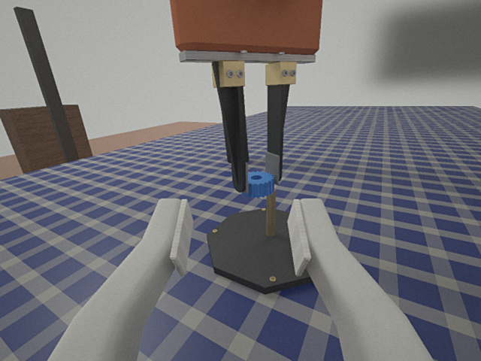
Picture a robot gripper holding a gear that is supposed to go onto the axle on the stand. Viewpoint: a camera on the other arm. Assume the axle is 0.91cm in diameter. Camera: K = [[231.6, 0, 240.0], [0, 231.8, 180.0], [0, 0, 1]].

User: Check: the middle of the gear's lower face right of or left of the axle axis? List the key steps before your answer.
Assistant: Leading end at [257, 190], axle at [271, 189]
Gap along the axis ≈ 0.7 mm
Pushed straight on, it lands at [257, 191]
Its miss has a component of 14.1 px left
Scale that way ≈ 1.04 px/mm
Offset = 14.1 / 1.04 = 13.6 mm
Answer: left
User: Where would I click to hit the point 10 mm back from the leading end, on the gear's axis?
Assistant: [256, 181]
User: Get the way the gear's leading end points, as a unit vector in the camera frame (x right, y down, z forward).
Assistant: [0.07, 0.92, 0.39]
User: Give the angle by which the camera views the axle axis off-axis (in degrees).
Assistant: 66°
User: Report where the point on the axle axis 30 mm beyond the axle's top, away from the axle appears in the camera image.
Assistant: [271, 160]
